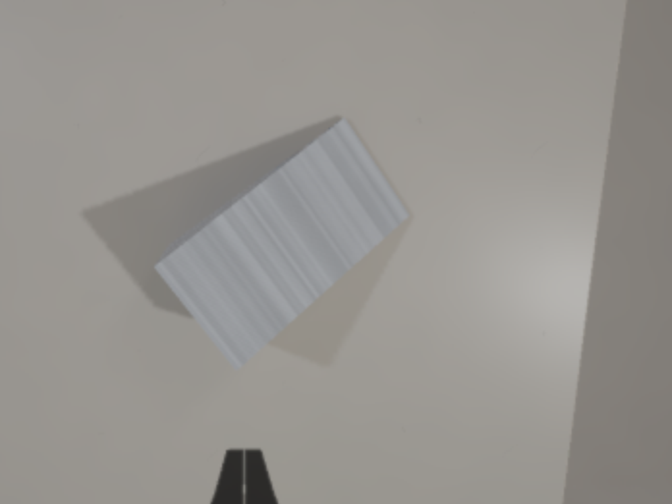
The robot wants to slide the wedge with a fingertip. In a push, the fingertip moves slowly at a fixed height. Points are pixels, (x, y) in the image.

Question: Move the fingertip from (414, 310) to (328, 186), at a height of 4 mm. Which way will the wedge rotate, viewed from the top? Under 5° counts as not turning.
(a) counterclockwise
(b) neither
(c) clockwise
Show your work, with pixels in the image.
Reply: In the image, it goes mostly up.
The center of mass is at (264, 253). Projected to the push's height, it's at (263, 248).
The push's line passes right of the center of mass.
Pushing up, right of the center of mass, turns it counterclockwise.
Answer: a
